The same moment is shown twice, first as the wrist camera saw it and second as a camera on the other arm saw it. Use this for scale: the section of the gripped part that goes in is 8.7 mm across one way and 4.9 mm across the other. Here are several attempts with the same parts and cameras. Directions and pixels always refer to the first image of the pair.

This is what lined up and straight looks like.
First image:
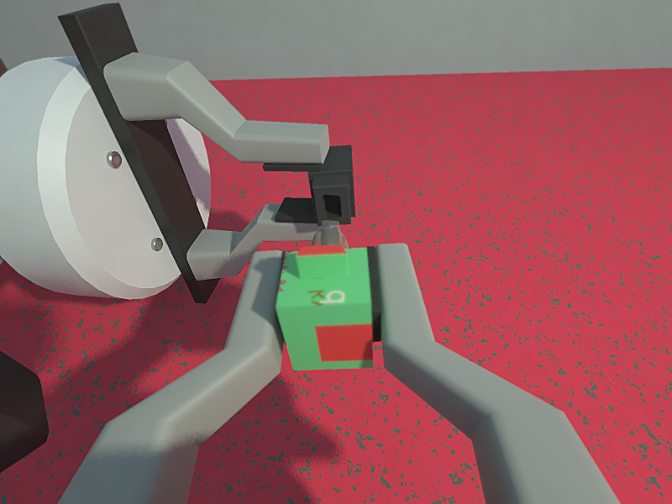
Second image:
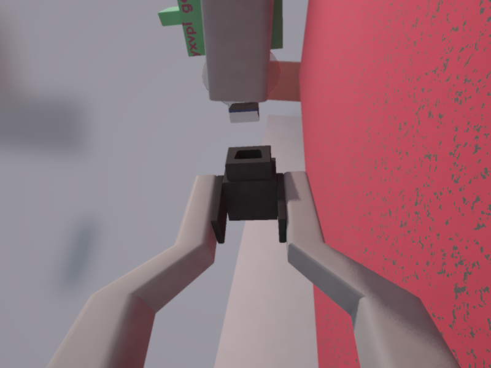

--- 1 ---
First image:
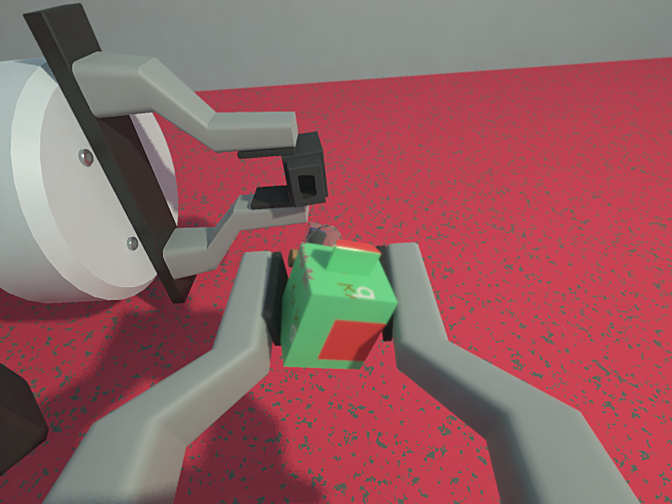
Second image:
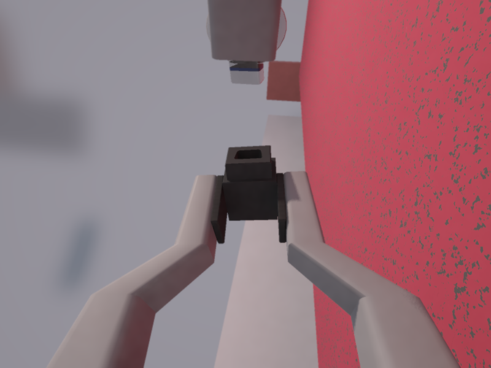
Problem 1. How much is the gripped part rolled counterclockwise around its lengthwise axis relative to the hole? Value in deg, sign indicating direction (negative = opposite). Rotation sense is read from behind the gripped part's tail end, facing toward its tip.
-24
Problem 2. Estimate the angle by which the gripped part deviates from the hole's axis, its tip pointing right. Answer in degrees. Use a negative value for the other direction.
-3
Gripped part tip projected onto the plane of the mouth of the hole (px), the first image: (305, 192)

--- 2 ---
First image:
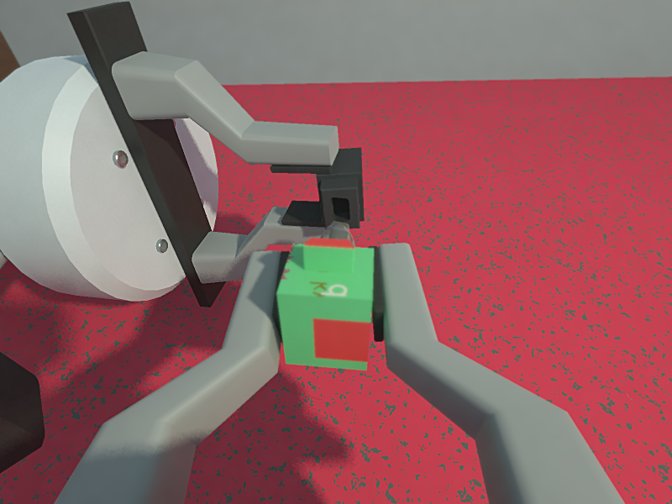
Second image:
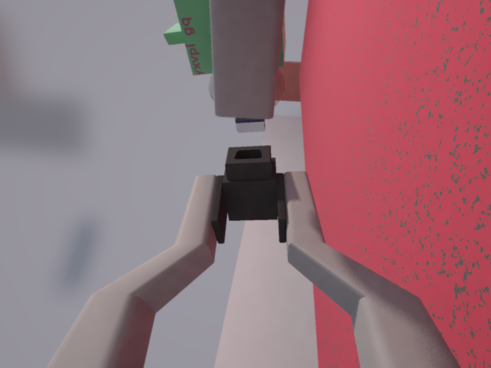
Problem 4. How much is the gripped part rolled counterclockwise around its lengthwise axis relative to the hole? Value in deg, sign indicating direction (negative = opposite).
-5
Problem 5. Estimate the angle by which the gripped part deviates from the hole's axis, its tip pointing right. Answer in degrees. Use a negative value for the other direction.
+3
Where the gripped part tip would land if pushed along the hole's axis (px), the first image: (341, 215)

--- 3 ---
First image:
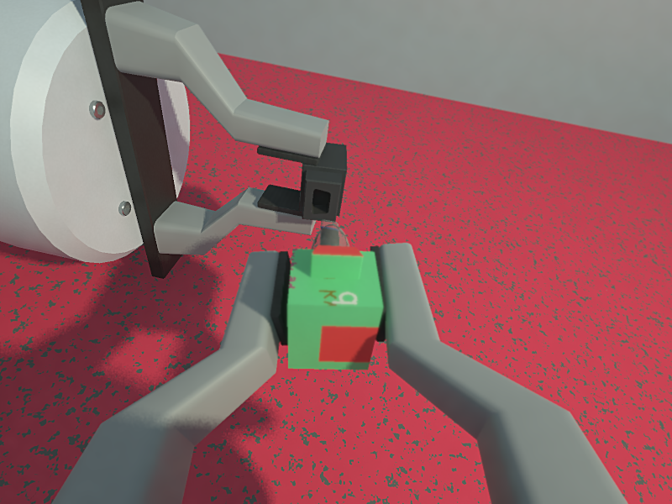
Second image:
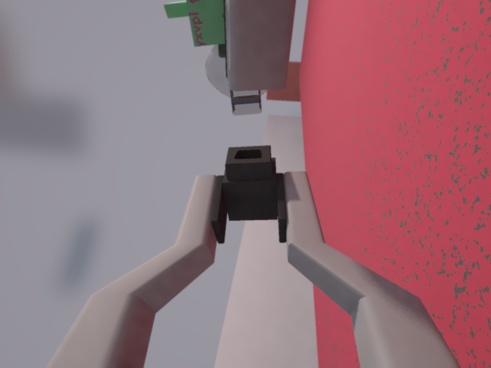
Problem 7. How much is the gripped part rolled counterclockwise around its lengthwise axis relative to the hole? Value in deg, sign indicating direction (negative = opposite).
+3
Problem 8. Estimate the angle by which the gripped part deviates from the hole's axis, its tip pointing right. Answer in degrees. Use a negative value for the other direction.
-2
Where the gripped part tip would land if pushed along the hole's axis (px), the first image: (329, 205)

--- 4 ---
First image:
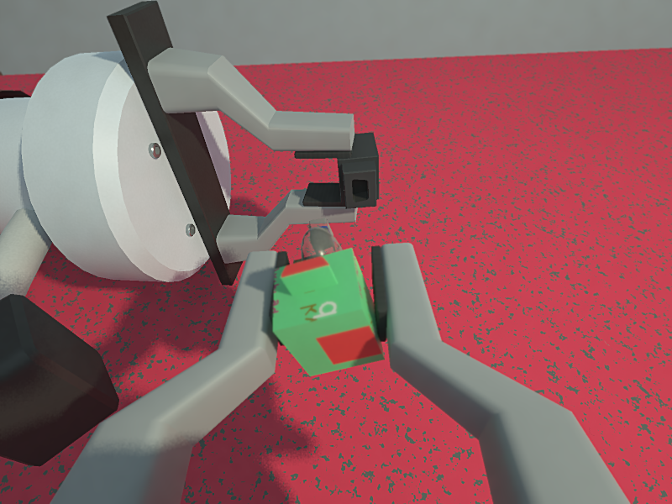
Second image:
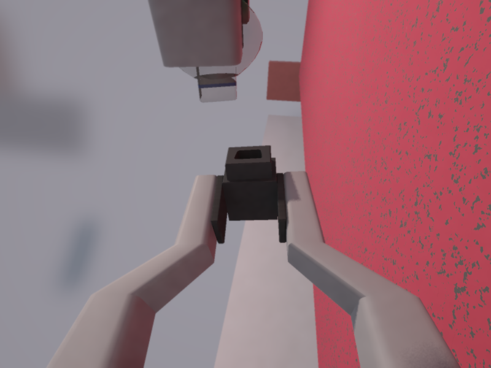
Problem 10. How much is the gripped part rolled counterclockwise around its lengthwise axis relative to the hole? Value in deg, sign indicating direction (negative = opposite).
+12
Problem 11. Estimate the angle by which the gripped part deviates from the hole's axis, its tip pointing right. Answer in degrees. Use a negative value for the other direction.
-3
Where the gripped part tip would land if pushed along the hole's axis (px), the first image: (321, 181)
